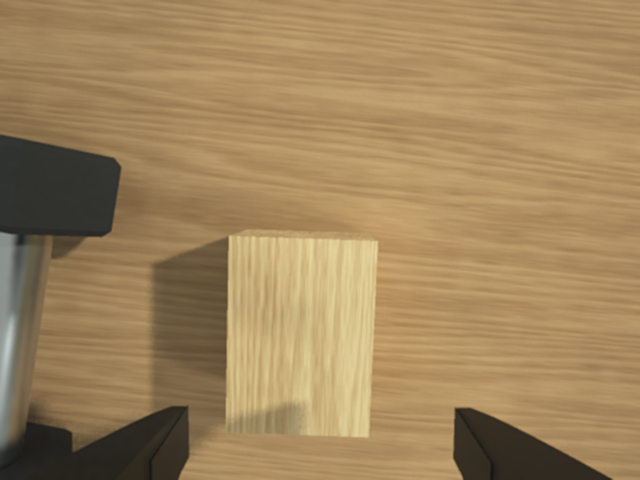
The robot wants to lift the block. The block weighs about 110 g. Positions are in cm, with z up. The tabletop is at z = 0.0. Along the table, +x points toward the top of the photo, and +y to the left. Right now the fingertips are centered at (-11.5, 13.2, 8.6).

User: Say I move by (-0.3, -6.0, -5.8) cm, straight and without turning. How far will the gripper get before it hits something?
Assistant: About 6.4 cm
